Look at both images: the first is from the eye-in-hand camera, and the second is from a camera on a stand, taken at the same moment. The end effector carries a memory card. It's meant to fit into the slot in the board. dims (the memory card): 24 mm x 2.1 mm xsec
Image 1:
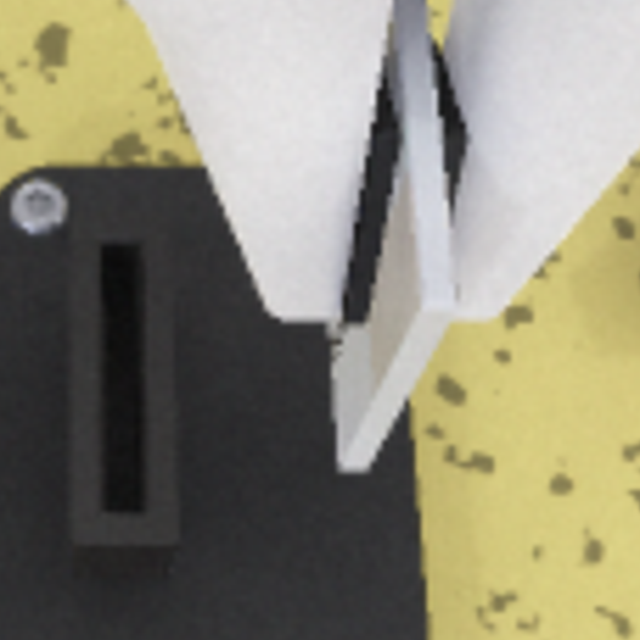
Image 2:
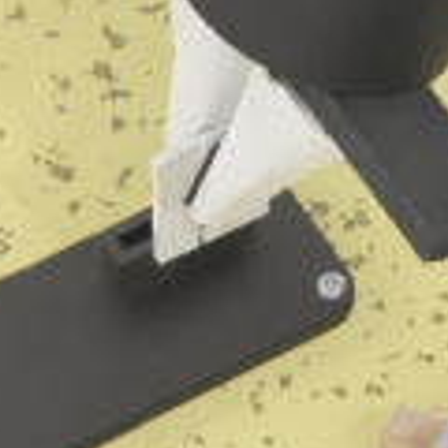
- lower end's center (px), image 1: (342, 322)
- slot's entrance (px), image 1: (122, 371)
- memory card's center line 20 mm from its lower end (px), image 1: (386, 209)
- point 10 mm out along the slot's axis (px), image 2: (175, 186)
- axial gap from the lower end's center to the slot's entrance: 15.4 mm
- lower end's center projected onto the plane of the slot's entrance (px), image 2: (213, 278)
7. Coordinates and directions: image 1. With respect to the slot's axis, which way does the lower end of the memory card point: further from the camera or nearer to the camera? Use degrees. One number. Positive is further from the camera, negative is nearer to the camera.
-1
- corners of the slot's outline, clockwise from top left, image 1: (101, 240), (139, 240), (144, 512), (104, 512)
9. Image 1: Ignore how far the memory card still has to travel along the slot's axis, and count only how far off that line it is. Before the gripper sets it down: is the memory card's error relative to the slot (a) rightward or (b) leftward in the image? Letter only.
a
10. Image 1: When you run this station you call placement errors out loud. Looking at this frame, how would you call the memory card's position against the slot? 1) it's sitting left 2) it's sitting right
2
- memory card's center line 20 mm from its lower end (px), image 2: (211, 172)
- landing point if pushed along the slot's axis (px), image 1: (312, 386)
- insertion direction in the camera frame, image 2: [0.04, 0.54, 0.84]
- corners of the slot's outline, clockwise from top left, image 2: (116, 236), (228, 182), (236, 194), (125, 248)
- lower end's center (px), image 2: (212, 234)
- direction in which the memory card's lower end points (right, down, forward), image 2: [0.03, 0.56, 0.83]
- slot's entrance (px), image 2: (176, 215)
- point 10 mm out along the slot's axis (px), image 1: (127, 331)
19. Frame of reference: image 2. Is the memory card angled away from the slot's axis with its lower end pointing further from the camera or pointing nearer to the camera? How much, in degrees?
nearer, 1°
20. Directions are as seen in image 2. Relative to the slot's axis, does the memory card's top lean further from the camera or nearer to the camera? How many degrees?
further, 1°
